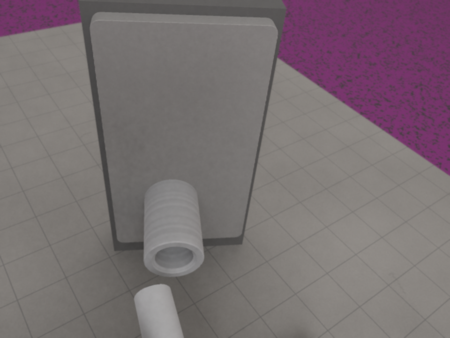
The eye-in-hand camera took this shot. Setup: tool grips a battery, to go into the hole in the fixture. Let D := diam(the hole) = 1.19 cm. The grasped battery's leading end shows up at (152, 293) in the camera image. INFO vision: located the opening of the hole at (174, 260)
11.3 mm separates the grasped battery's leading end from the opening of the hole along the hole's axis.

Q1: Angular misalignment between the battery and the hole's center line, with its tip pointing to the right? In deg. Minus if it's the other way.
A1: -12
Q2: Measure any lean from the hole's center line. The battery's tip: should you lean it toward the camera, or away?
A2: away
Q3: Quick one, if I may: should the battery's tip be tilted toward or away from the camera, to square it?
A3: Away
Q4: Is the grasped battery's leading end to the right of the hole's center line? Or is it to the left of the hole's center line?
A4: Left
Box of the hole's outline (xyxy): [154, 248, 193, 271]
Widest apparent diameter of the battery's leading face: 36 px
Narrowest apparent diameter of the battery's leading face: 16 px
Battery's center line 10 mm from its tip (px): (160, 326)
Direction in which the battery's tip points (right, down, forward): [-0.32, -0.71, 0.62]
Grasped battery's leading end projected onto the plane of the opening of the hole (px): (152, 260)
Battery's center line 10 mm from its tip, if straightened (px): (152, 326)
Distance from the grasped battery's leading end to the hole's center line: 0.0068 m
